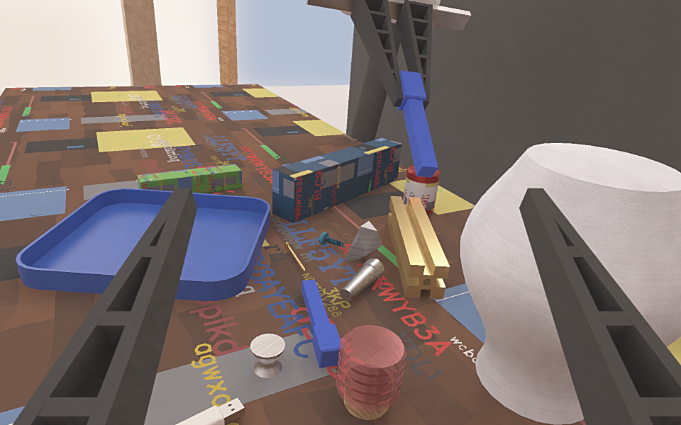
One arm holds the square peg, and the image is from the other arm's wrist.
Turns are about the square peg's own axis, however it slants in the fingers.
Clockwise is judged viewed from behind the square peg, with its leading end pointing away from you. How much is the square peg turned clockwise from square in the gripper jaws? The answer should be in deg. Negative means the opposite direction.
0
